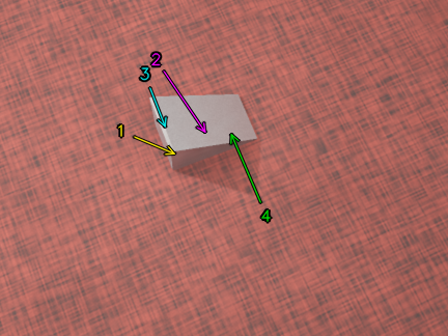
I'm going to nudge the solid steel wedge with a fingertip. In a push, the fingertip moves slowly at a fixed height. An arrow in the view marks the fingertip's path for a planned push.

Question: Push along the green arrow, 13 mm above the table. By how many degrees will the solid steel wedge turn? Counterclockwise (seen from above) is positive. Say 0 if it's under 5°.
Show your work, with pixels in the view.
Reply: The push goes from [260, 202] to [231, 134].
In the view, it goes mostly up.
The center of mass is at [194, 129].
The push's line passes right of the center of mass.
Pushing up, right of the center of mass, turns it counterclockwise.
Answer: 23
